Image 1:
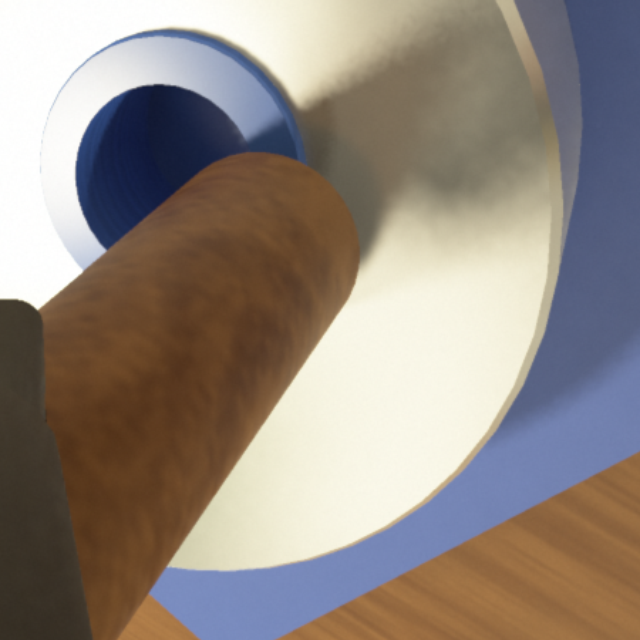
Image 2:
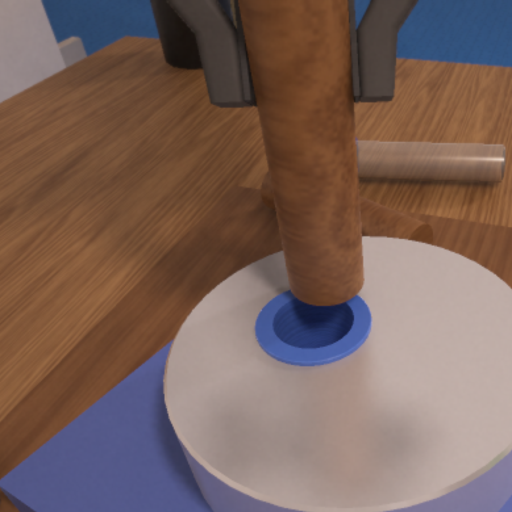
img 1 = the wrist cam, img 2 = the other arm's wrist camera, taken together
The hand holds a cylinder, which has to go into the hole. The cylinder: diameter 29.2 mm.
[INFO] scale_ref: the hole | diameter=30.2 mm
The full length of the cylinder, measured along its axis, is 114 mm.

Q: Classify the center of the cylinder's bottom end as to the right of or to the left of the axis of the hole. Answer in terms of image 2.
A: Right
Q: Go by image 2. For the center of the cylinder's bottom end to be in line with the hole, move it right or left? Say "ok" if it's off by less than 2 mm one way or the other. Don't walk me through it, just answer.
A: Left
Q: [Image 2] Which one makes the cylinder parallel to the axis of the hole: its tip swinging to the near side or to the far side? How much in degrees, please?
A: Near side, 3 degrees
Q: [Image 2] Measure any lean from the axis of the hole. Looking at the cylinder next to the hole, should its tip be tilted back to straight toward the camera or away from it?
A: Its tip should be tilted back toward the camera.
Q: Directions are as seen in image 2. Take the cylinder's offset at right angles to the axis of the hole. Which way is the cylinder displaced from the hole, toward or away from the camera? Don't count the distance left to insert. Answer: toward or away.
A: away
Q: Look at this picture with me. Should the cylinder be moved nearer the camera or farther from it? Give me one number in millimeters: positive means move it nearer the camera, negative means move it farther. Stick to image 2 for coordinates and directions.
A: +17 mm
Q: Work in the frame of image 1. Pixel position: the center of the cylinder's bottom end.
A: [258, 253]
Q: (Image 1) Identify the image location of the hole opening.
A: [162, 188]
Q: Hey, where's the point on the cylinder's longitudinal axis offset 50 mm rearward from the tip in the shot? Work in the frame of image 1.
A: [100, 430]
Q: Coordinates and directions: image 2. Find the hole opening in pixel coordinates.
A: [313, 320]
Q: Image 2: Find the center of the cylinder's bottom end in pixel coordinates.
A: [326, 280]
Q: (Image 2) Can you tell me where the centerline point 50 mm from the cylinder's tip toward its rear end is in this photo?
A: [313, 166]
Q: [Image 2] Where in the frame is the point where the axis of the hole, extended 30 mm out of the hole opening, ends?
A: [304, 254]
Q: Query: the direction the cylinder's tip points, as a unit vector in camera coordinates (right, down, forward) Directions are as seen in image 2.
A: [0.00, 0.71, 0.70]
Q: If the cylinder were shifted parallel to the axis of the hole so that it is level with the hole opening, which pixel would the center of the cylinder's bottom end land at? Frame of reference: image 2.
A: [328, 289]
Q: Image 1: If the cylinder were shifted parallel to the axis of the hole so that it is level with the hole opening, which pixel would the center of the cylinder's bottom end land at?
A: [268, 241]
